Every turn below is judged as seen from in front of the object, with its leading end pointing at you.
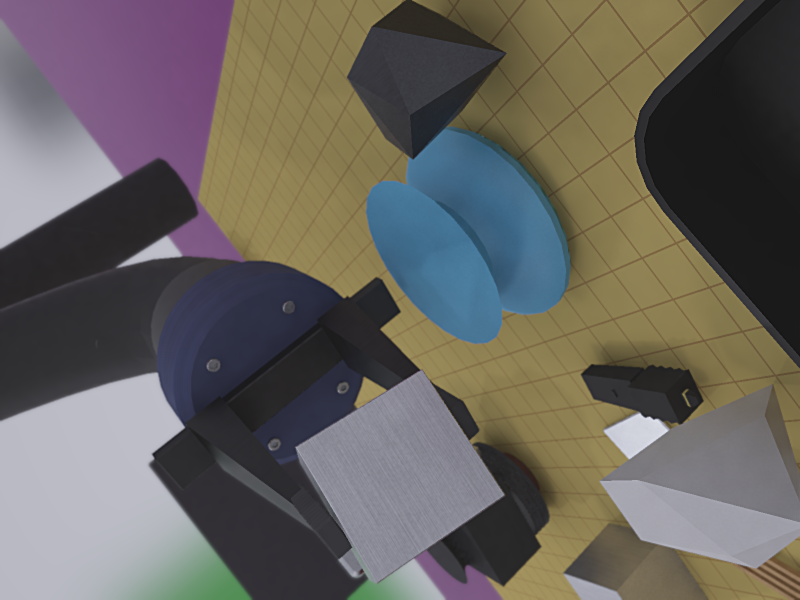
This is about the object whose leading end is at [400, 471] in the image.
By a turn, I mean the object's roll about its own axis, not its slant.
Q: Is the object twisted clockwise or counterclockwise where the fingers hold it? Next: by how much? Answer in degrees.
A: clockwise, 9°
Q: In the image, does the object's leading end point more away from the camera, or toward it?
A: toward
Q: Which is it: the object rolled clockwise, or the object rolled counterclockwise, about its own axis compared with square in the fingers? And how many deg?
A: clockwise, 9°
